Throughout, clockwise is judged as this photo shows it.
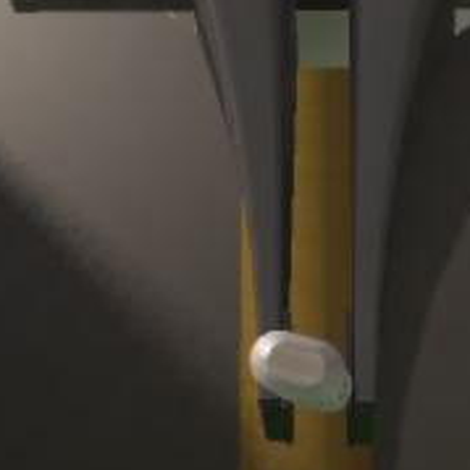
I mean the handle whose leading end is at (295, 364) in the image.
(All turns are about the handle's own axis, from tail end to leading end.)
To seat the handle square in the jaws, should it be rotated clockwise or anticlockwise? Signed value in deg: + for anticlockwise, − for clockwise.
13.9
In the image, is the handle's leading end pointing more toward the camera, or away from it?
toward
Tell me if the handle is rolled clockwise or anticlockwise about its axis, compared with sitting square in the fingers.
clockwise
